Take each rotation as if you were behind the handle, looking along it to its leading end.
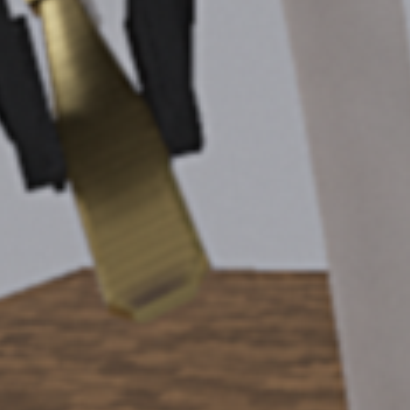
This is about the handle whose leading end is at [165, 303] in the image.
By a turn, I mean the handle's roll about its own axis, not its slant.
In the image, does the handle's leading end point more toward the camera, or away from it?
toward
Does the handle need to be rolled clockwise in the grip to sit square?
no
